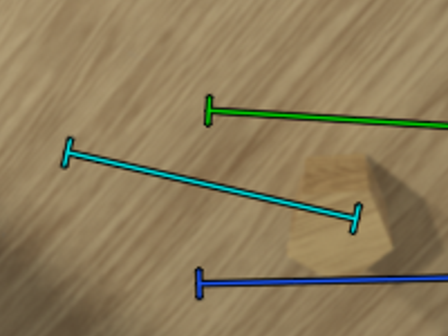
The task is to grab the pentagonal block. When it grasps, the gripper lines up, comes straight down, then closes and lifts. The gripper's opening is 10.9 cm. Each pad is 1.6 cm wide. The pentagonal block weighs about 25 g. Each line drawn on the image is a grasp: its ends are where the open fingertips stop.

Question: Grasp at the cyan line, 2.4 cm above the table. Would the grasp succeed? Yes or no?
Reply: No
